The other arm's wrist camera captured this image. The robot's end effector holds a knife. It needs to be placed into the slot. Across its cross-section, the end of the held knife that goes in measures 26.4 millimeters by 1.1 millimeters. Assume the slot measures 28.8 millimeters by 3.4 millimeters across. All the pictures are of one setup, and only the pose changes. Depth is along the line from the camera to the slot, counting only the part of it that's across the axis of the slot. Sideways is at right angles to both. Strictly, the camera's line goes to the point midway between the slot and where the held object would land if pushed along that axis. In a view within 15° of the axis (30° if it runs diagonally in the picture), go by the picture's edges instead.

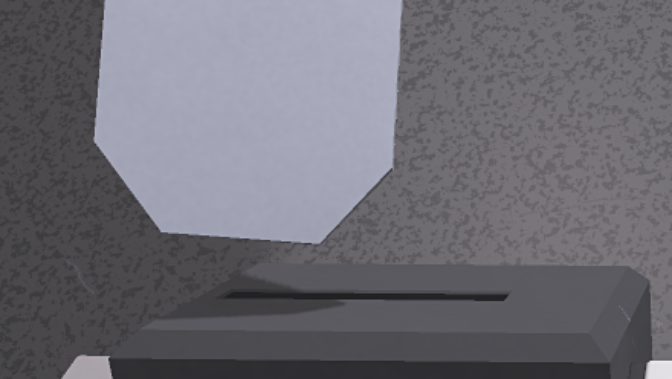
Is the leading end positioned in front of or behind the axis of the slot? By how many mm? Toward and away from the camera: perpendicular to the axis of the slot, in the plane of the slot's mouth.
4 mm in front
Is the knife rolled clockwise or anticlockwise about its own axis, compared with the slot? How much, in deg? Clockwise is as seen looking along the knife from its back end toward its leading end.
12 degrees anticlockwise
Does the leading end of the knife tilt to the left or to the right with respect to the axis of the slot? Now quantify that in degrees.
11 degrees left
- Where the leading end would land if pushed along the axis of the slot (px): (253, 313)

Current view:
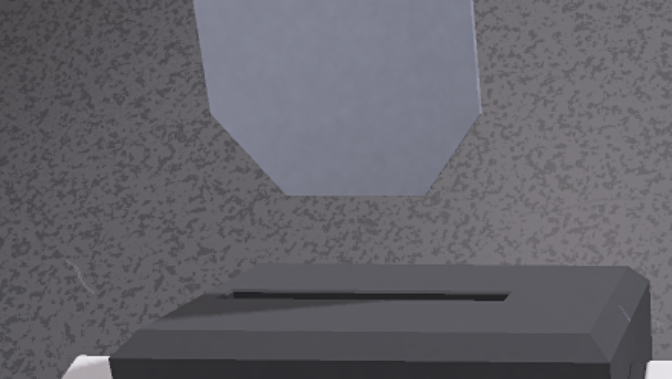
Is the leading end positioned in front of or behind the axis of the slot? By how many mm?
2 mm behind
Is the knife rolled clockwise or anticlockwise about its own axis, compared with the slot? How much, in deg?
1 degree anticlockwise
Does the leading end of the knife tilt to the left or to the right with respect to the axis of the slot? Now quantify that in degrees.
0 degrees
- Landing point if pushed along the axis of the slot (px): (367, 289)

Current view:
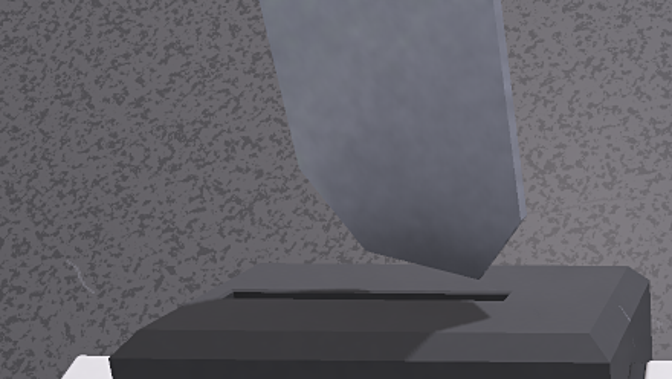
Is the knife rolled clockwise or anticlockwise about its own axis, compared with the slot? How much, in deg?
23 degrees clockwise
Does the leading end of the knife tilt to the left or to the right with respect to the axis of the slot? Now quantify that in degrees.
4 degrees right
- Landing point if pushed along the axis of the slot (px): (425, 294)
